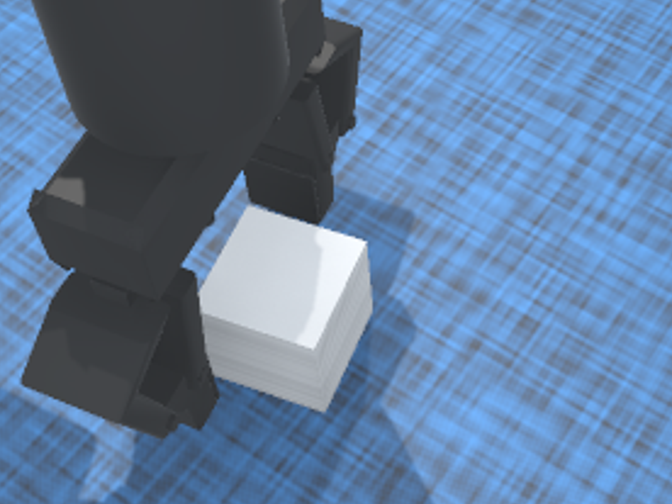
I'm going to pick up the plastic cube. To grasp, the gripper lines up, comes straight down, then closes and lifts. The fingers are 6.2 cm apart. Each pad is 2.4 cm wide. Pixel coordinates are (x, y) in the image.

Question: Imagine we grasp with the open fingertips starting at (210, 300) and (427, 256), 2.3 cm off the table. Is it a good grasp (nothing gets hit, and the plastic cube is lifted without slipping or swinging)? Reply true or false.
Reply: false
